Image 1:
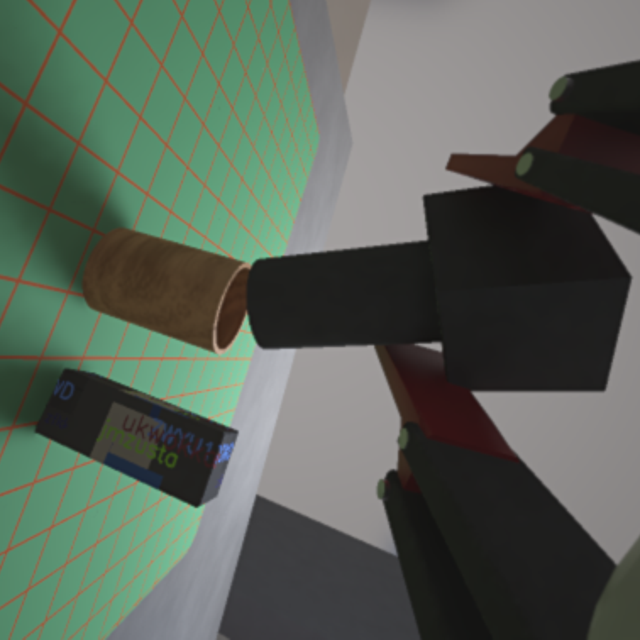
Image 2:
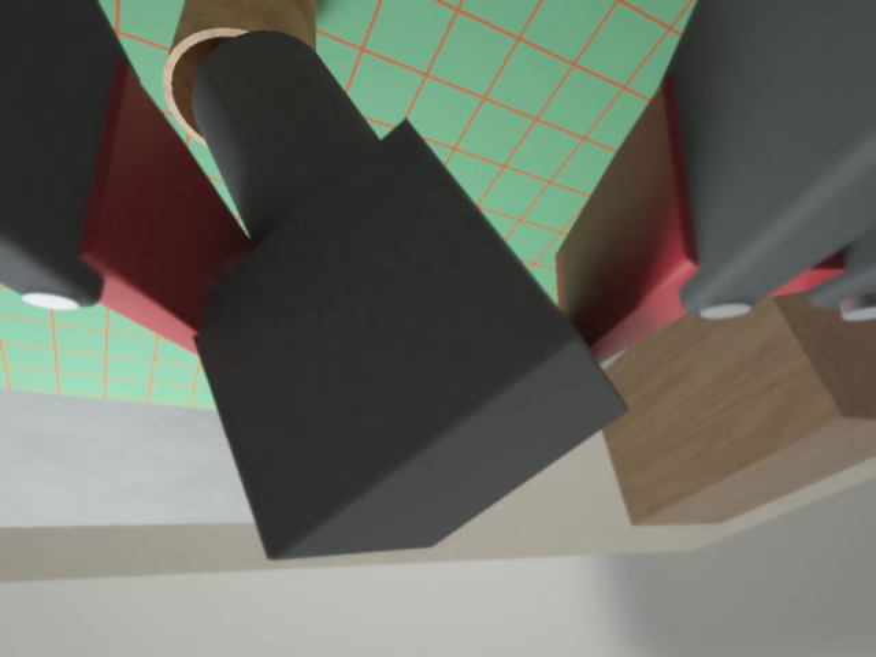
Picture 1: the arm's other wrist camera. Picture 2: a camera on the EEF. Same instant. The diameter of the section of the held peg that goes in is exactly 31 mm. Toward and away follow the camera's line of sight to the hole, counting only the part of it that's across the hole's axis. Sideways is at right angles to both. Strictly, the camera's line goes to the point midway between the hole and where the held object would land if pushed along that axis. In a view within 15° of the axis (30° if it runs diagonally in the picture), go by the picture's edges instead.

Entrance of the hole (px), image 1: [235, 308]
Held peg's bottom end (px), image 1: [263, 303]
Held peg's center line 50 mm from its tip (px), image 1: [415, 291]
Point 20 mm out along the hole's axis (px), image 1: [285, 324]
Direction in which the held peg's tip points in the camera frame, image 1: [-0.94, 0.12, 0.32]
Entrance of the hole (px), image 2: [241, 101]
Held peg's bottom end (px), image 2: [266, 102]
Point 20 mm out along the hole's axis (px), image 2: [234, 152]
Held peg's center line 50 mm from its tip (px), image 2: [354, 252]
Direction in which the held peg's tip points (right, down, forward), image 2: [-0.47, -0.74, 0.49]
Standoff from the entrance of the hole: 12 mm
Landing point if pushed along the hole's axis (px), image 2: [269, 71]
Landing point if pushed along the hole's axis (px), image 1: [231, 293]

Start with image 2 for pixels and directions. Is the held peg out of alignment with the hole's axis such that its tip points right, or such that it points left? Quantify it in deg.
Left, 20.1 degrees

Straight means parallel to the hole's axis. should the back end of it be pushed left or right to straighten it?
left

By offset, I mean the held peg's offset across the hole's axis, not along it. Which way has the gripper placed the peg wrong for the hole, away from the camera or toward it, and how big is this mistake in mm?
Toward the camera, 9 mm.

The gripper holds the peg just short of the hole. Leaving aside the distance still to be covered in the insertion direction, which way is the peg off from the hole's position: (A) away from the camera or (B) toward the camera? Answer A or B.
B

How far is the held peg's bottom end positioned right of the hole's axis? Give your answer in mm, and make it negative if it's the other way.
5
